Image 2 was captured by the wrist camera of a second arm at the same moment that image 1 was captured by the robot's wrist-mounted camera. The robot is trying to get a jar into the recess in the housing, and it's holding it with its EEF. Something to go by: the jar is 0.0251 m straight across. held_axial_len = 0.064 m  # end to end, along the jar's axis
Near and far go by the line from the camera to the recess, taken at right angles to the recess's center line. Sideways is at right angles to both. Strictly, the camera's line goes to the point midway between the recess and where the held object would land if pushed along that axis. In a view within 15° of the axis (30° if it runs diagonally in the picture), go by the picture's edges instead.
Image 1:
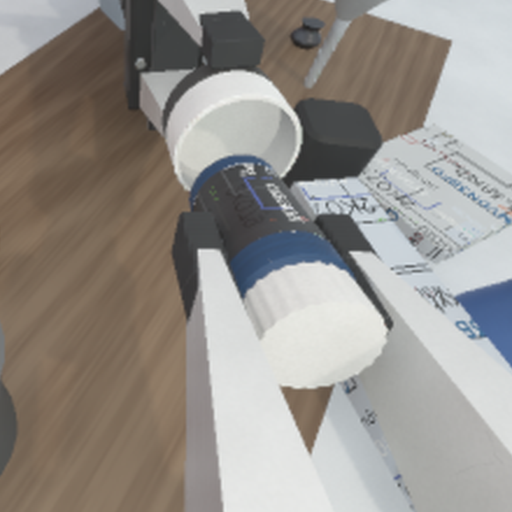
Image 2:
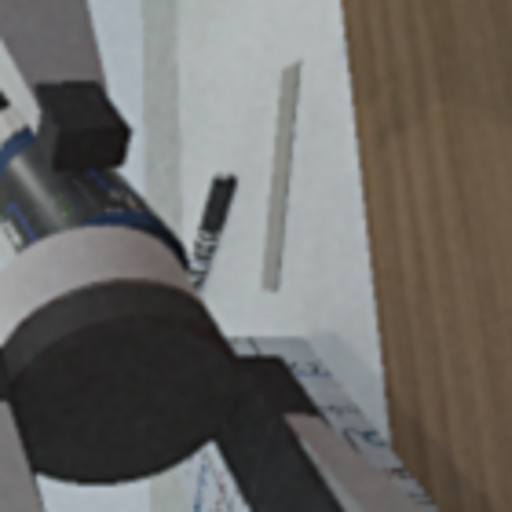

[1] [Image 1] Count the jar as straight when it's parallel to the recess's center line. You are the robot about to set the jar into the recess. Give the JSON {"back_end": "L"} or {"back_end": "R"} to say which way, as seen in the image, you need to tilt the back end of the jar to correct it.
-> {"back_end": "L"}
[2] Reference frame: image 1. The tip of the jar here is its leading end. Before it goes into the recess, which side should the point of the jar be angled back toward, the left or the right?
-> It should be angled back toward the right.
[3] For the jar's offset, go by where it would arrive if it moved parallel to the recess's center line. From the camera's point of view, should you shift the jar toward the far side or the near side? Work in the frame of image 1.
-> The near side
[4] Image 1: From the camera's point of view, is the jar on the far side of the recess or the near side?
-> The far side
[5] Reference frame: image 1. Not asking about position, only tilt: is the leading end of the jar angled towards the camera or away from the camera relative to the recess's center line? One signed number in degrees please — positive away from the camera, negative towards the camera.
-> 5
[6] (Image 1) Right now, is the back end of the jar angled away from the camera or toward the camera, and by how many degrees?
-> Toward the camera, 5 degrees
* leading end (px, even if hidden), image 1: (230, 190)
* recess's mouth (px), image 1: (236, 153)
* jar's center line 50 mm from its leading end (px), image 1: (292, 300)
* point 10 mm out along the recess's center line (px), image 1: (245, 171)
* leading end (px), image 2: (123, 291)
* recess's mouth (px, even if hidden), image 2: (78, 314)
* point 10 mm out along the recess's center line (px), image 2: (65, 283)
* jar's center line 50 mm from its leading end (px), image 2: (39, 174)
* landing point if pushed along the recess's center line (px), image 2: (132, 309)
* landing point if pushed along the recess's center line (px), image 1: (226, 180)
